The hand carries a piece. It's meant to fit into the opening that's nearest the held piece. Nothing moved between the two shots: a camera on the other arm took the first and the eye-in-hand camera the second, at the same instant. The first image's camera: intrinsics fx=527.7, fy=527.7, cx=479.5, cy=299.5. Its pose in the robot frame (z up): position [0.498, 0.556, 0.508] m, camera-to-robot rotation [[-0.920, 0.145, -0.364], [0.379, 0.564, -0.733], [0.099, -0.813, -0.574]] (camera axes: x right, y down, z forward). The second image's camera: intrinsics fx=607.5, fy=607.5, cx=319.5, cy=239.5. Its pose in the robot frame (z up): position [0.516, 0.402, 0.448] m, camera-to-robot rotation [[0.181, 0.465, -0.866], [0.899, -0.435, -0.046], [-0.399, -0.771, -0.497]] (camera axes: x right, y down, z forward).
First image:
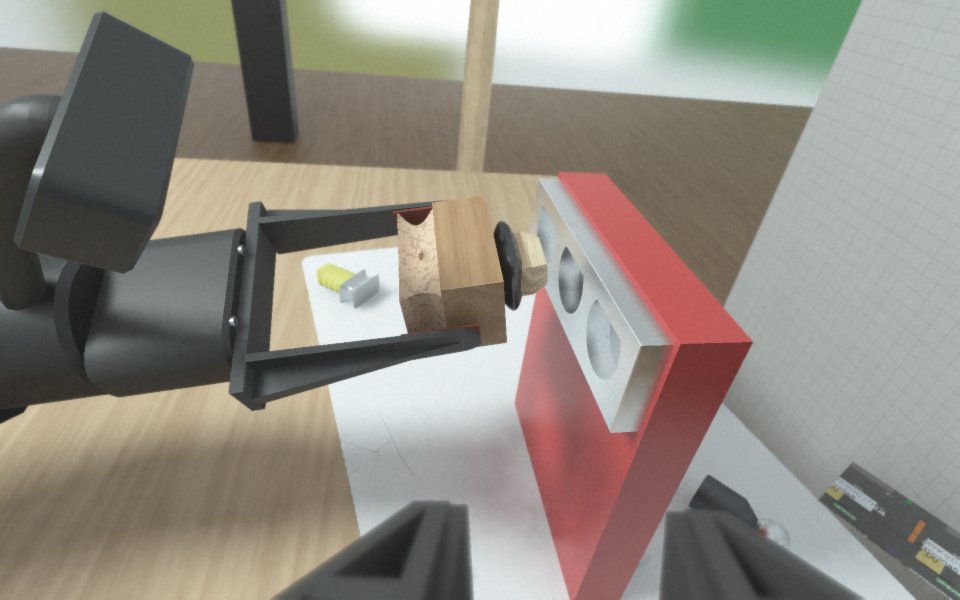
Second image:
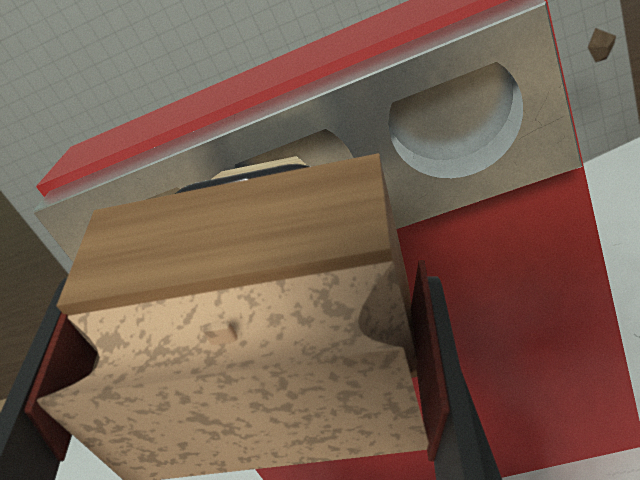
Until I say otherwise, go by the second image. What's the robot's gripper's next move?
Swing the piece's tail end 3.9° to the left and 10.7° nearer to the camera, pivoting on its tip. Twist it 9.6° anticlockwise, as seen from its tail end. Shift the piece 7 mm to the right and 4 mm further from the camera. Then guide it straight in.

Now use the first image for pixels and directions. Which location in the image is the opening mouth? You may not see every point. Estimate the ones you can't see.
[570, 278]

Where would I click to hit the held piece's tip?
[542, 260]

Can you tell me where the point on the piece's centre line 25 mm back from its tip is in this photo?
[484, 268]

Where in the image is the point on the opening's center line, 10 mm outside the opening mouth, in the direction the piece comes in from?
[548, 278]

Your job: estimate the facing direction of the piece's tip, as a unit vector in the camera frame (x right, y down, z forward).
[0.99, -0.14, 0.03]

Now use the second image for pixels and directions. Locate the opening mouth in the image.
[295, 179]

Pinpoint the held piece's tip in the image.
[266, 184]

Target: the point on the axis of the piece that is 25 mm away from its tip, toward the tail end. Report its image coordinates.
[259, 265]

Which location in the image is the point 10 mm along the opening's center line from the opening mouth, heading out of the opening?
[292, 199]

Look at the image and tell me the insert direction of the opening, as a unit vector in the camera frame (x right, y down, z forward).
[0.03, -0.55, 0.83]

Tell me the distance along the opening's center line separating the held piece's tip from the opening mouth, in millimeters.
13

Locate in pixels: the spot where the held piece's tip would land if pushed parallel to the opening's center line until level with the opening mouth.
[272, 158]

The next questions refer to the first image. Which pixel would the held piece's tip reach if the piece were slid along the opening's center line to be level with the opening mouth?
[571, 260]

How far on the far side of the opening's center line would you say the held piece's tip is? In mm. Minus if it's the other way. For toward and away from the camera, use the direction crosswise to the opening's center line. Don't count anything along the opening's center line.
-1

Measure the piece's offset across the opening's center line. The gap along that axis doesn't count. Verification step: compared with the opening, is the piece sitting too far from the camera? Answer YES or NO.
NO

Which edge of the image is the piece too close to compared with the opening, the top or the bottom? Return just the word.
top

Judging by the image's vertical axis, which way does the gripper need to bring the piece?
Down
